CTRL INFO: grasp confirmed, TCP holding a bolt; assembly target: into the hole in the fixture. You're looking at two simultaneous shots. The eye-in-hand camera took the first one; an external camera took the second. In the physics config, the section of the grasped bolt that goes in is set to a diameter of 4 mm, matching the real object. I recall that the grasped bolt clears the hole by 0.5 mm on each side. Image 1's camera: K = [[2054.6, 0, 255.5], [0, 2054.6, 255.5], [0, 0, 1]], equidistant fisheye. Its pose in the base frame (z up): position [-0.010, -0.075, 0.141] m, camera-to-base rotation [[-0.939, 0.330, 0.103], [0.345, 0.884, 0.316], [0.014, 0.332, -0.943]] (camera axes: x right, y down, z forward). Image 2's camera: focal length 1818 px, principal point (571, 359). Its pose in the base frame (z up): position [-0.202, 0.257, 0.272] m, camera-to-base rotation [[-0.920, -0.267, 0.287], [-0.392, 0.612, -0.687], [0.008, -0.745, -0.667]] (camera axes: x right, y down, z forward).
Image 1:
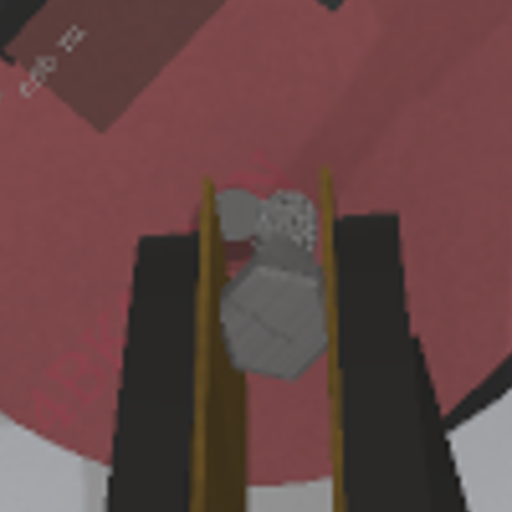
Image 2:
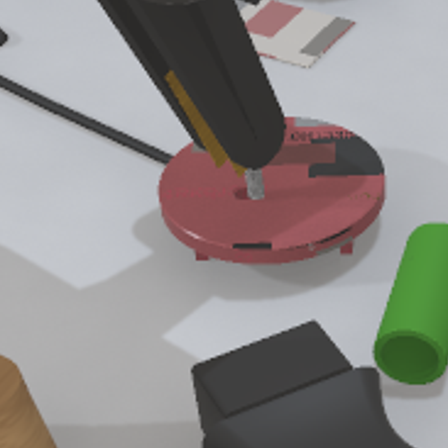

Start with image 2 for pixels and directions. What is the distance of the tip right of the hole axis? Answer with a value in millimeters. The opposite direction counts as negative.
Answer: +2.6
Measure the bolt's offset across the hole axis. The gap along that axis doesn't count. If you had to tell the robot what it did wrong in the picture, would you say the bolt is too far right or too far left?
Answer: I'd say it's too far right.
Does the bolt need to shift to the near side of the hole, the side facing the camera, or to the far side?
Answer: far
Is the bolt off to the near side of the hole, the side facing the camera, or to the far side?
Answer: near
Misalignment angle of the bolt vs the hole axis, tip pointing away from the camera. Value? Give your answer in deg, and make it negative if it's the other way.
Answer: -4
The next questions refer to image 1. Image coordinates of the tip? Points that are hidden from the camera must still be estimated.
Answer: (287, 218)
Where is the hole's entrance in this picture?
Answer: (234, 228)
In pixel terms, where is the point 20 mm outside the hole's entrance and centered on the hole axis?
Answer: (235, 341)
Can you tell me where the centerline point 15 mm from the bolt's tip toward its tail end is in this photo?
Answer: (280, 289)
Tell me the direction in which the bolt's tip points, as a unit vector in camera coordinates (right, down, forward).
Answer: [0.04, -0.29, 0.95]
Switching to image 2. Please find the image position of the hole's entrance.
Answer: (244, 192)
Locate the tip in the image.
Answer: (256, 195)
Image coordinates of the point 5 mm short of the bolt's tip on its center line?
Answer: (254, 177)
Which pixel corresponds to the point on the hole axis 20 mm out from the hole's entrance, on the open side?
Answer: (235, 122)
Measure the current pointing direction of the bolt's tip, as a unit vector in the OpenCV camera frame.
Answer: [0.01, 0.79, 0.61]
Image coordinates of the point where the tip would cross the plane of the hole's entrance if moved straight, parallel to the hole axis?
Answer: (256, 197)
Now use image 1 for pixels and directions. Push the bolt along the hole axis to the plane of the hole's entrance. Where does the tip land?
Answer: (287, 216)
